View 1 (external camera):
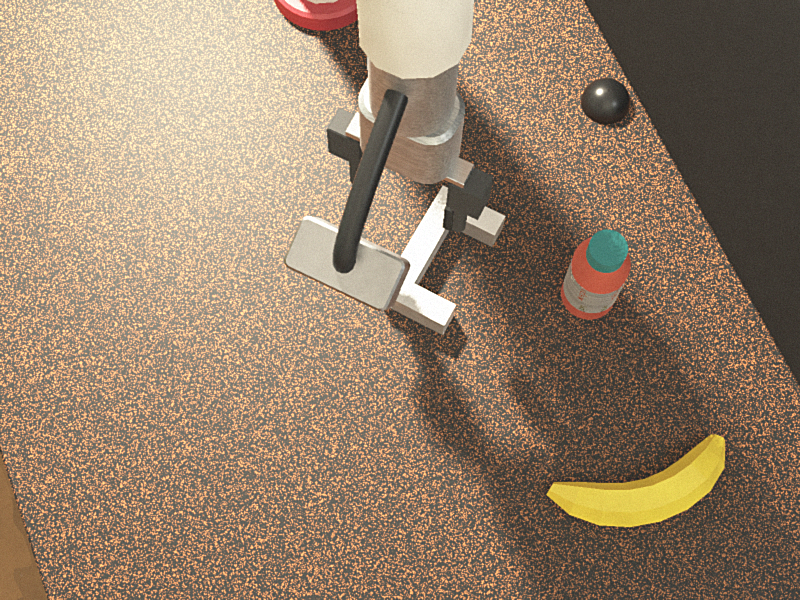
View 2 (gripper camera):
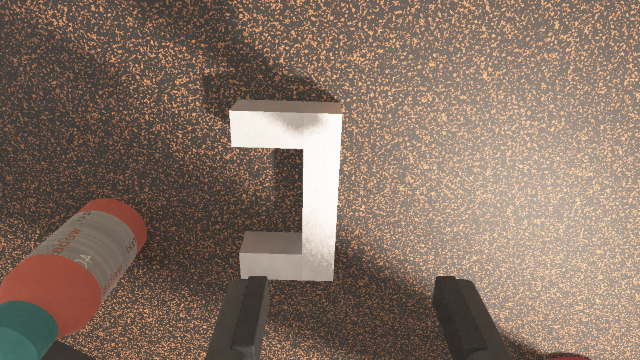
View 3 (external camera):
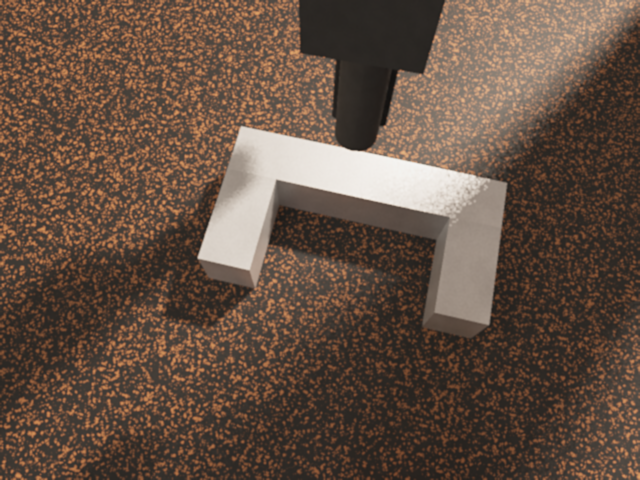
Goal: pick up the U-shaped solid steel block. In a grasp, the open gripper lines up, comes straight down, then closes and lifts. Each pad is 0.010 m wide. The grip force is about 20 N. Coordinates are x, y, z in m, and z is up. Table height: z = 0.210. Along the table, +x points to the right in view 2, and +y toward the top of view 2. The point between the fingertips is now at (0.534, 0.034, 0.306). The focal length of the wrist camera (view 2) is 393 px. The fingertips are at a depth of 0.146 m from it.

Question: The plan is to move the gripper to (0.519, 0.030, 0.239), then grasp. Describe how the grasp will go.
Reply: The fingers miss it, and close on air.

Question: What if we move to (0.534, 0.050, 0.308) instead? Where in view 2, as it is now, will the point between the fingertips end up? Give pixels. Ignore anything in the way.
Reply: (352, 258)

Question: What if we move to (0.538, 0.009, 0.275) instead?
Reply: (351, 286)

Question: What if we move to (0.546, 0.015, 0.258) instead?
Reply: (367, 255)

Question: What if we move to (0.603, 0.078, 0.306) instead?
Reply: (567, 183)

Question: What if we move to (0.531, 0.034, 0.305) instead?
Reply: (343, 287)

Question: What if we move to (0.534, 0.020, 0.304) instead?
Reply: (349, 314)

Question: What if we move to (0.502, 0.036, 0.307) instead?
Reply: (262, 286)

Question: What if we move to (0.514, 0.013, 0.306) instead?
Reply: (296, 331)
